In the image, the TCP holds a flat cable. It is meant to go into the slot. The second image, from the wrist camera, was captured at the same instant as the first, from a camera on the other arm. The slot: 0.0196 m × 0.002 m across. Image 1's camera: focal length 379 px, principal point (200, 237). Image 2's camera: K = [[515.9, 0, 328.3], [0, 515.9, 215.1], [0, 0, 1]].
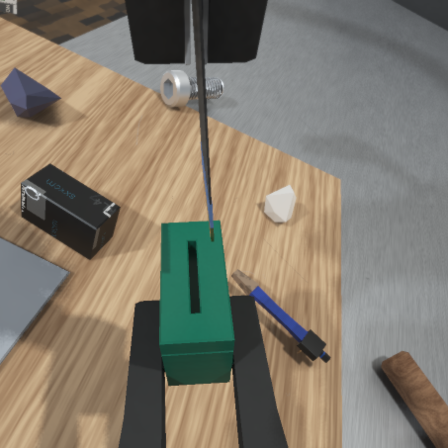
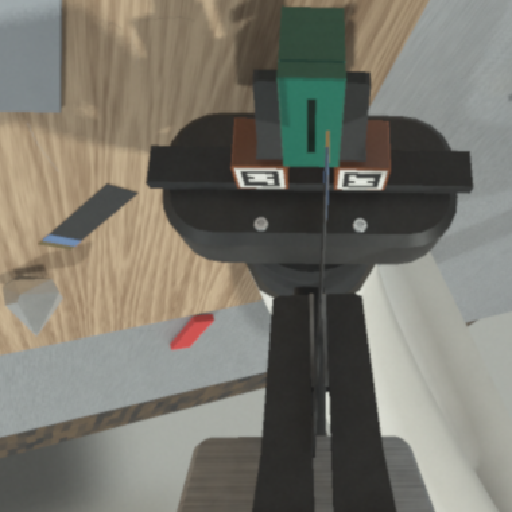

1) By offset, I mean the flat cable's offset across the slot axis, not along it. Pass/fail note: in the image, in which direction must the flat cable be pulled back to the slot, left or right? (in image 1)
Left
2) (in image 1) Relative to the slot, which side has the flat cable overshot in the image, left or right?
Right
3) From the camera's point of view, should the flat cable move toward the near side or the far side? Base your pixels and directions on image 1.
Toward the near side.
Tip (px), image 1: (208, 208)
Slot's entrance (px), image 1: (193, 273)
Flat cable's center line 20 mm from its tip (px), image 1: (203, 123)
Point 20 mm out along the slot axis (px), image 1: (190, 209)
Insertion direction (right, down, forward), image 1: [0.02, 0.65, 0.76]
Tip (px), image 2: (327, 157)
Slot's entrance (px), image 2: (311, 128)
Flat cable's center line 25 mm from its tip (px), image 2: (322, 263)
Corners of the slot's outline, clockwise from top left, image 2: (306, 100), (315, 100), (314, 153), (307, 152)
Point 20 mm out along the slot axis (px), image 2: (309, 199)
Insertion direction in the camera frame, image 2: [0.00, -0.87, 0.50]
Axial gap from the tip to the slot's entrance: 14 mm
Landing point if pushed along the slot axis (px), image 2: (327, 110)
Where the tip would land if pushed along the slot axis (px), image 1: (208, 249)
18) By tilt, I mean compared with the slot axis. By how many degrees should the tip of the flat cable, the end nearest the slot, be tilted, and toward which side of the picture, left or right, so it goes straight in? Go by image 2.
2° to the left
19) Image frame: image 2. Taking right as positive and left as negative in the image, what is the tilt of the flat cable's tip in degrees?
2°
